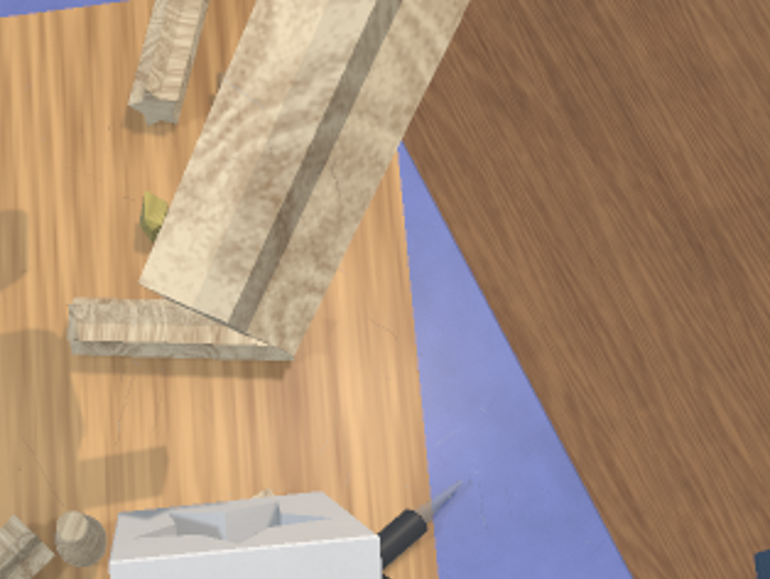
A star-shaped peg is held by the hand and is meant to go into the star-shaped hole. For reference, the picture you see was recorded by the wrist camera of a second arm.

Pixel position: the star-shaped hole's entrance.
(229,521)

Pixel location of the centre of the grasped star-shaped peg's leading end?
(213,318)

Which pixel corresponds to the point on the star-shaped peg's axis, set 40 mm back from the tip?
(324,75)

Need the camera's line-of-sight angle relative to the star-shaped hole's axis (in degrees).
79°

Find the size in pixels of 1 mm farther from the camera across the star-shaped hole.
1.1

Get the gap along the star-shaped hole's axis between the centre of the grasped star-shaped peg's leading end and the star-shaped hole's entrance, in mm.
34.6 mm

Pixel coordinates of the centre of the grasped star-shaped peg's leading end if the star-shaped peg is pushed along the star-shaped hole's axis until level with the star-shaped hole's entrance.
(227,514)

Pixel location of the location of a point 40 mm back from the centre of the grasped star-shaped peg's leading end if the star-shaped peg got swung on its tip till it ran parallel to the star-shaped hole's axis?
(193,59)

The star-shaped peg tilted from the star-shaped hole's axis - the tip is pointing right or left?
left

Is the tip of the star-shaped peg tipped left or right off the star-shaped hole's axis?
left

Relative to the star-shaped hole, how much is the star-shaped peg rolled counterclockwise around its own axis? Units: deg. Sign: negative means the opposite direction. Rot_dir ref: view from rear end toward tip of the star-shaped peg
5

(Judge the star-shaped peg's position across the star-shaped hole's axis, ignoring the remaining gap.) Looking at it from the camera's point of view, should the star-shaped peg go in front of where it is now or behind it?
front

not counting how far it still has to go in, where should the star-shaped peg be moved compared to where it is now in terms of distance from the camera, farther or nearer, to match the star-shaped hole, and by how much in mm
nearer, 6.7 mm
